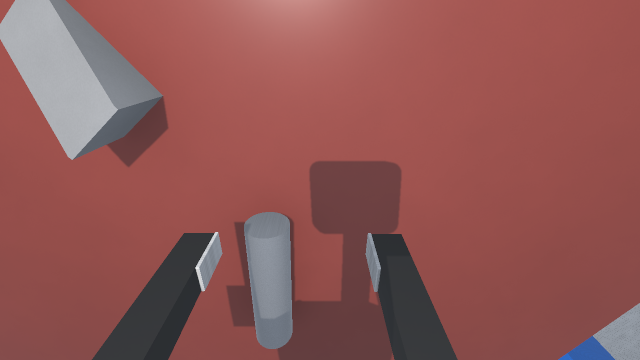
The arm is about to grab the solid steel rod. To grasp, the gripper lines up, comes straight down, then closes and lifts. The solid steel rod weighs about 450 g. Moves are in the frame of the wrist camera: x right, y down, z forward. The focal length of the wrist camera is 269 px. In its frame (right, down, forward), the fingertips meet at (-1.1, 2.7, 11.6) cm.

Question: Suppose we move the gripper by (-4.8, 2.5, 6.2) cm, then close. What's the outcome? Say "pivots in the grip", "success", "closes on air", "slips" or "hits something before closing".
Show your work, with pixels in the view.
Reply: Open fingertips: (182, 258) and (277, 258)
Their height above the table: 1.0 cm
Way in: a finger hits the solid steel rod at (273, 270).
Answer: hits something before closing

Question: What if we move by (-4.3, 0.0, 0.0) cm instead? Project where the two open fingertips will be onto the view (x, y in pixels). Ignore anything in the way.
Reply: (119, 242) and (266, 243)
